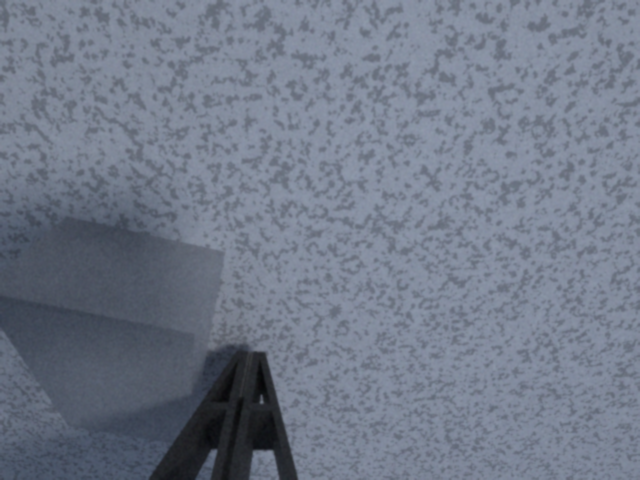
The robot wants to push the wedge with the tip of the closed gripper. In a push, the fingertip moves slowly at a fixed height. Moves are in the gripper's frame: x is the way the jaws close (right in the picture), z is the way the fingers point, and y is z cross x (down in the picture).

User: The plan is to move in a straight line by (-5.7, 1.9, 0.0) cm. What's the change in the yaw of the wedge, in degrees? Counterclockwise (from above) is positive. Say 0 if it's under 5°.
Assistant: -40
